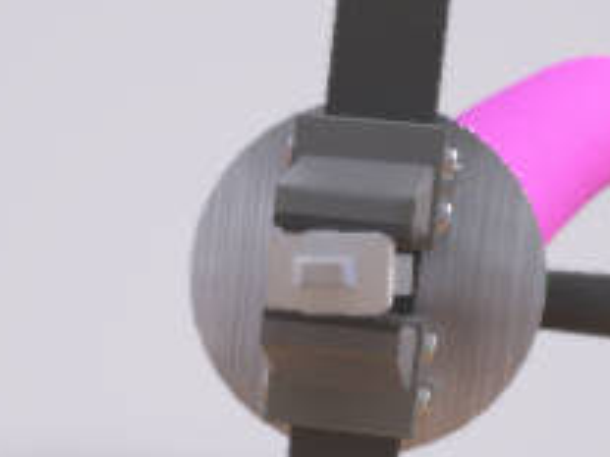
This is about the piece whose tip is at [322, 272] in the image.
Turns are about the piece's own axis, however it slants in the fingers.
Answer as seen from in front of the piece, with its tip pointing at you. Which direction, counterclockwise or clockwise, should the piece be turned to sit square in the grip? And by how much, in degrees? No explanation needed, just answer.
Clockwise, 5°
